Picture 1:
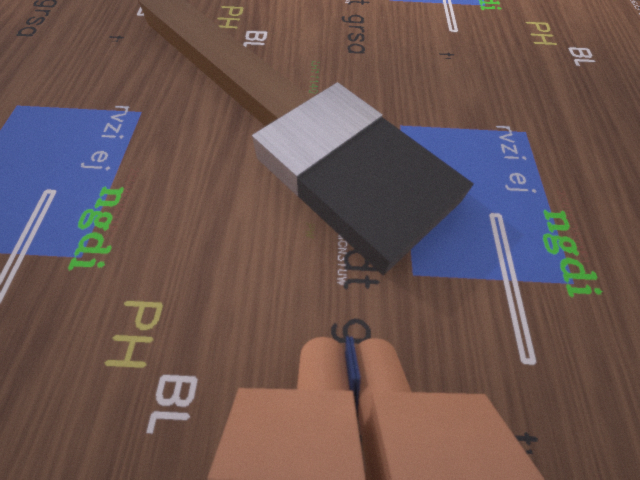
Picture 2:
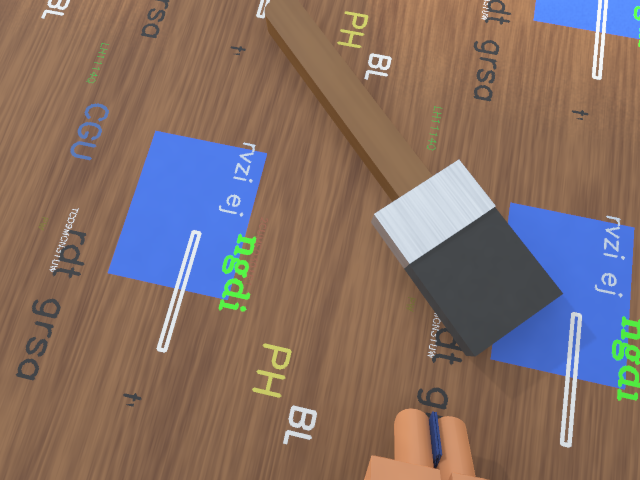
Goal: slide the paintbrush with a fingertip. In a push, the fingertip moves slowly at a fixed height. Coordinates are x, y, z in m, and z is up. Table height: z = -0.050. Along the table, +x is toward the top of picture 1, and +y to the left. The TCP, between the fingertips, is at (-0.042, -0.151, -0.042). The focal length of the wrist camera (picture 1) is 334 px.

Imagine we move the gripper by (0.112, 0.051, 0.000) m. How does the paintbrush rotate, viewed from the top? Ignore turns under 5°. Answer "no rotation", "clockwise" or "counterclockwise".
no rotation

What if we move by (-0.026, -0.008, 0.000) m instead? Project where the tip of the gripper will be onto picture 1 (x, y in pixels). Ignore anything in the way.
(384, 468)

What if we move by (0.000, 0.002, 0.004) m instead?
(342, 358)

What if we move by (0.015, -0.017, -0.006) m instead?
(395, 313)
